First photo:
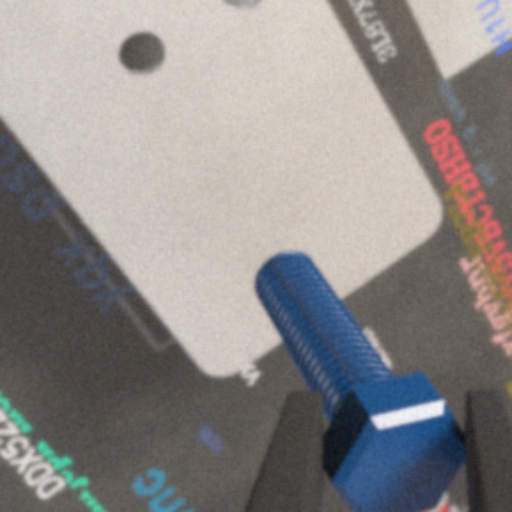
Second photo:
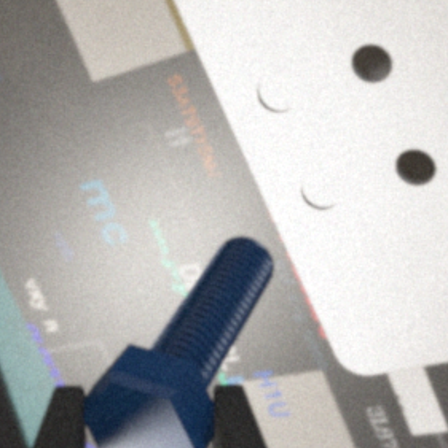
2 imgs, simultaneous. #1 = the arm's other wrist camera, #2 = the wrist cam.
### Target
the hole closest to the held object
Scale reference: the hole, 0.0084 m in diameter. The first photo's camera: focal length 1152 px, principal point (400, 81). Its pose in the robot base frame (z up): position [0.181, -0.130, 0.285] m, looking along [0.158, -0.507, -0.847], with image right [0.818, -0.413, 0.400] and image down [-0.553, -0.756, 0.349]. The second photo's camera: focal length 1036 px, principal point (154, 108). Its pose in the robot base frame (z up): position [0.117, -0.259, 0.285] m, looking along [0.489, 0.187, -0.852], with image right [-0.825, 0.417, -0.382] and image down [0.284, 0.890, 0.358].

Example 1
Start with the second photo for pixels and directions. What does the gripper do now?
It's lined up and straight, so push it straight in.

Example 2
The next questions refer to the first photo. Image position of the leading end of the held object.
(284, 278)

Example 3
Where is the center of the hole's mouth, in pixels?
(142, 53)

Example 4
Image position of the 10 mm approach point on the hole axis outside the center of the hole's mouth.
(154, 73)

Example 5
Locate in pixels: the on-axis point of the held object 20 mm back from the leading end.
(345, 373)

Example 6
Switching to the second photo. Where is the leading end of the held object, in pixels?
(246, 261)

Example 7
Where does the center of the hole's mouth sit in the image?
(371, 63)

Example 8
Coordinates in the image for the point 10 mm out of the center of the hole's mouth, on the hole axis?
(360, 80)

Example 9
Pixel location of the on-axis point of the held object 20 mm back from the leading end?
(192, 346)

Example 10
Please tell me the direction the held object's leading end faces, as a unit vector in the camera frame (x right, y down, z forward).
[0.38, -0.36, 0.85]

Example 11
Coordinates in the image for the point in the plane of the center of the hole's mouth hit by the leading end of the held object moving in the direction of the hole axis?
(372, 63)

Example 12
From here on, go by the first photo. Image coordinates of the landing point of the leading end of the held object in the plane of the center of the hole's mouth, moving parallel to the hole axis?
(141, 54)
